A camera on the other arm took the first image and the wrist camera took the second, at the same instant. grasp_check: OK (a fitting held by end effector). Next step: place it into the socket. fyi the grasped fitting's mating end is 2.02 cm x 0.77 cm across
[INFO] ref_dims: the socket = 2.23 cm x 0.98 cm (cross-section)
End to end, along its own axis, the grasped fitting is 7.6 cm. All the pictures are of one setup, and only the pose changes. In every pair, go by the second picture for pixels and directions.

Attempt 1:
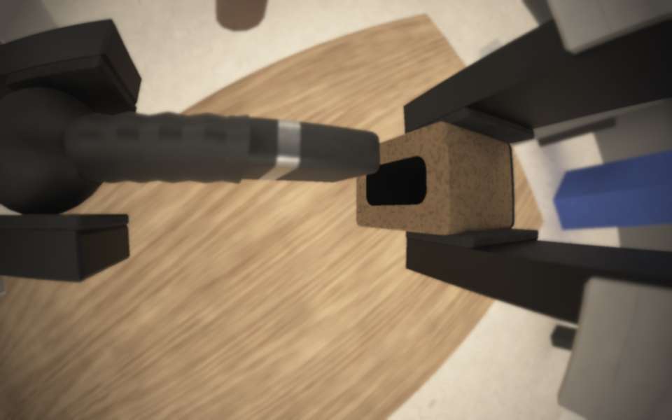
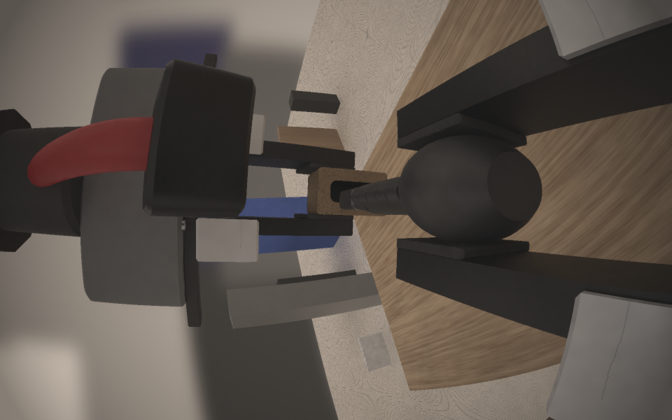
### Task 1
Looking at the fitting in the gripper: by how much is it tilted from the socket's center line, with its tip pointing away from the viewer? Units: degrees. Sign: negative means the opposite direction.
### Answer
0

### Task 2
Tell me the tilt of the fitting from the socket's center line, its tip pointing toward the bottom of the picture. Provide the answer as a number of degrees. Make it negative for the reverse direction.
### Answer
0

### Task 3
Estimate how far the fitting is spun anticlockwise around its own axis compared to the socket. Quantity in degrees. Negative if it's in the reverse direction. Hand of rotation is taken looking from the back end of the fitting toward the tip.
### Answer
1
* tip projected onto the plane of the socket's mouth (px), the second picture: (353, 201)

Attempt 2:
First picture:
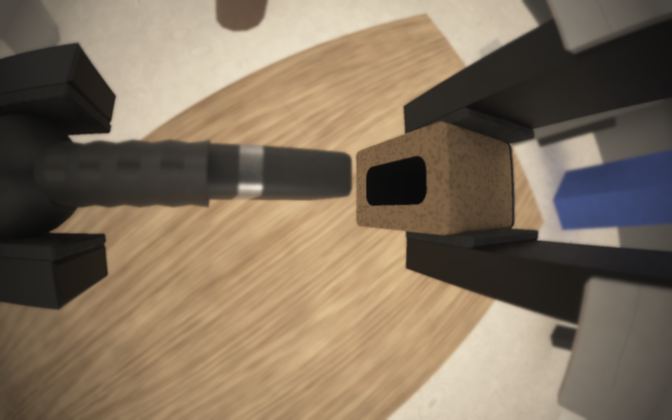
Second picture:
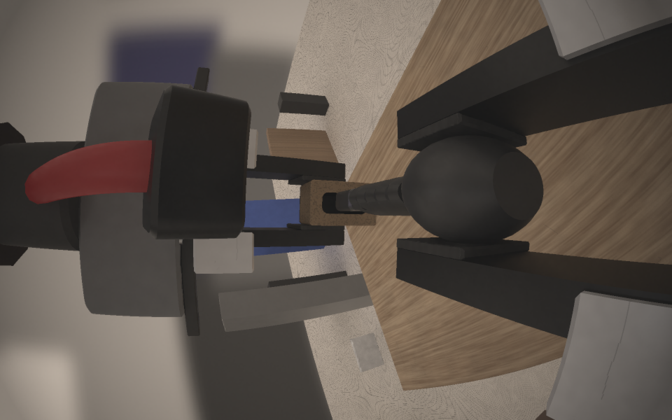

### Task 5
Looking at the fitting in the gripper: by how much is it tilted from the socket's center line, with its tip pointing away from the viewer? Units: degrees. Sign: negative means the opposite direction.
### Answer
0

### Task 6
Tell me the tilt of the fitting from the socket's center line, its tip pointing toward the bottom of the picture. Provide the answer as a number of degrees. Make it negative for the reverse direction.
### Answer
0

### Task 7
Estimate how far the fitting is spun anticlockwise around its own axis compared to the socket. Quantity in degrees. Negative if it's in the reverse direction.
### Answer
0
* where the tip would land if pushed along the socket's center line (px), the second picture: (345, 203)

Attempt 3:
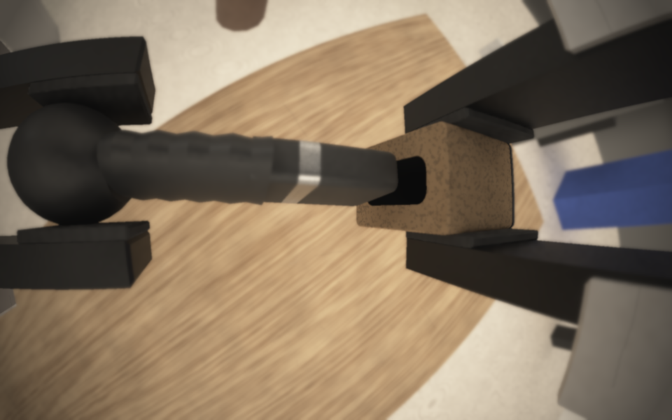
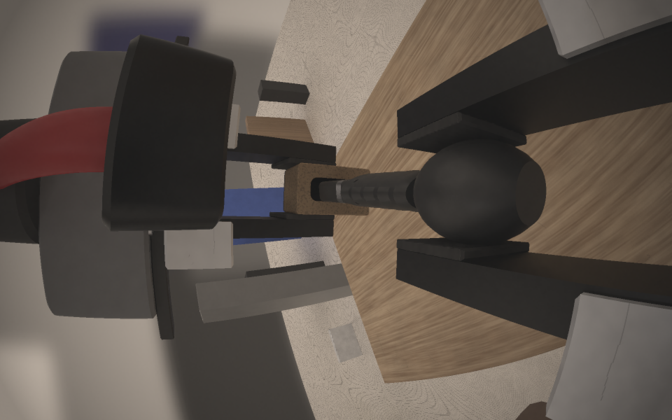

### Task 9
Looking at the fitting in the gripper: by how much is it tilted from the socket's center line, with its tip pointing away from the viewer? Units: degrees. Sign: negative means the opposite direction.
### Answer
-5

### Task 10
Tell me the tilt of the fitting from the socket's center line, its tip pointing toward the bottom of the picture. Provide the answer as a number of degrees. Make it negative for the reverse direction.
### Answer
-3

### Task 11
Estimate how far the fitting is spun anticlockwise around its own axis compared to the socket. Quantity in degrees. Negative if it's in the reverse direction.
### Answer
9
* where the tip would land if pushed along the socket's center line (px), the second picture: (336, 190)

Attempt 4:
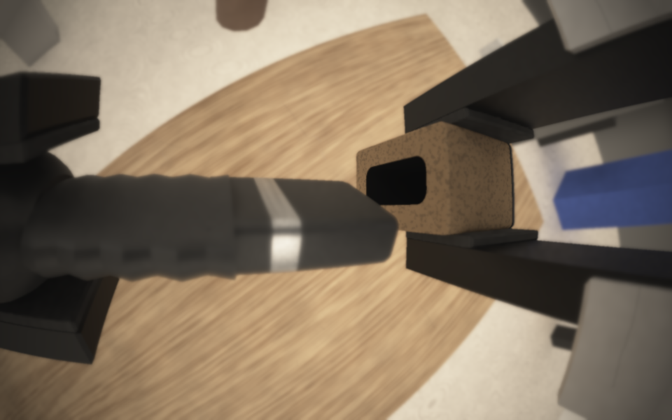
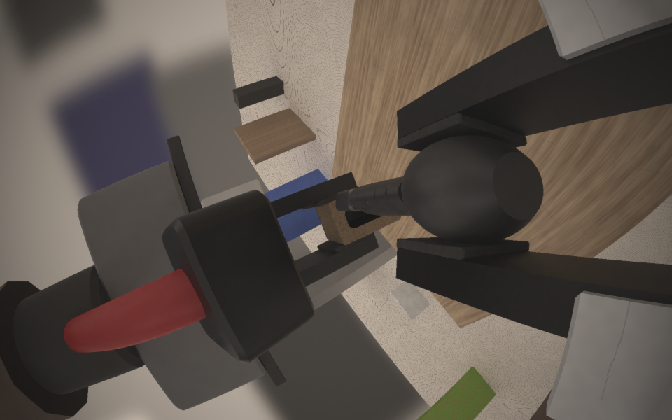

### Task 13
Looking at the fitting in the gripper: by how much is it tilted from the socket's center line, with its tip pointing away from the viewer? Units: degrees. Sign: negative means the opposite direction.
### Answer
0

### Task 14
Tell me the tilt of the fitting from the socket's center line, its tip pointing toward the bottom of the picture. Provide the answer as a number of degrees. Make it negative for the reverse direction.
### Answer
0

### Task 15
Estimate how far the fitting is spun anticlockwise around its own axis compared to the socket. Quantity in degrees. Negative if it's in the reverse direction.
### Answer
-23
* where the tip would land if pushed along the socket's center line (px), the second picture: (347, 203)

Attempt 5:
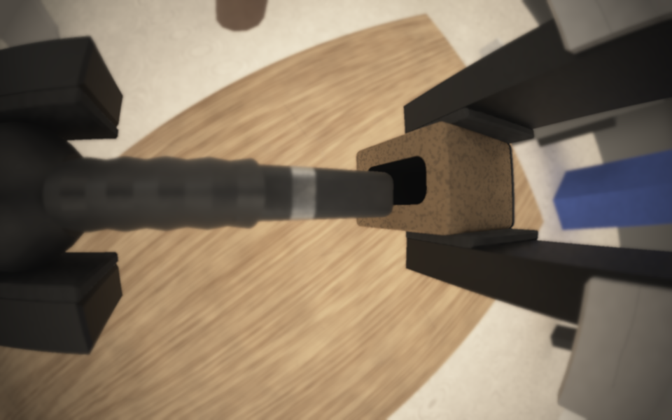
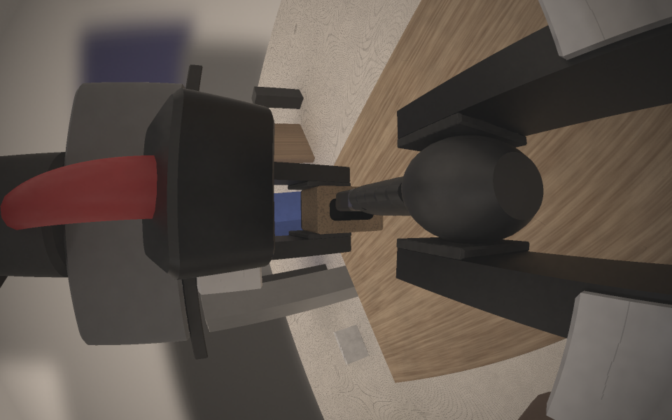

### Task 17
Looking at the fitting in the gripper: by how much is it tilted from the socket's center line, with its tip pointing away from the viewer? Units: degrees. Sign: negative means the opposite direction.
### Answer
5

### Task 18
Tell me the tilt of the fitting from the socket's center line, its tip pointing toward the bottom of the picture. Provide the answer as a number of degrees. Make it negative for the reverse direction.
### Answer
1

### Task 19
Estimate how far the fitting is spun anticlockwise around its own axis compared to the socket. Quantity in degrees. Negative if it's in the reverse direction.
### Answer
-3
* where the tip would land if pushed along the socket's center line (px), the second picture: (348, 202)
